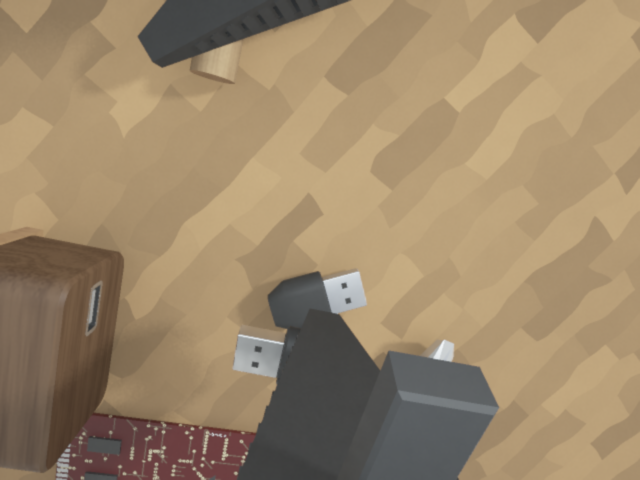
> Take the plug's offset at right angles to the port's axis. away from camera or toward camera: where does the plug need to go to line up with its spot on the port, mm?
away from camera, 9.8 mm
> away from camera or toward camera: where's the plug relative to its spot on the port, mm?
toward camera, 9.8 mm
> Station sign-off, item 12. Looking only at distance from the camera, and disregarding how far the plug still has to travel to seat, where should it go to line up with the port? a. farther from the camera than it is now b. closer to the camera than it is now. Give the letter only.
a
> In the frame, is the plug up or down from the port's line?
It's down from the line in the frame.
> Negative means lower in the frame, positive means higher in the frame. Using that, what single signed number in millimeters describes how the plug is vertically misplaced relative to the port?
-3.6 mm
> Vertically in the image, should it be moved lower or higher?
Higher
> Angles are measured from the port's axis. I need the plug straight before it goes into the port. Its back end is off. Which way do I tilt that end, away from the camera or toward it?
Away from the camera.
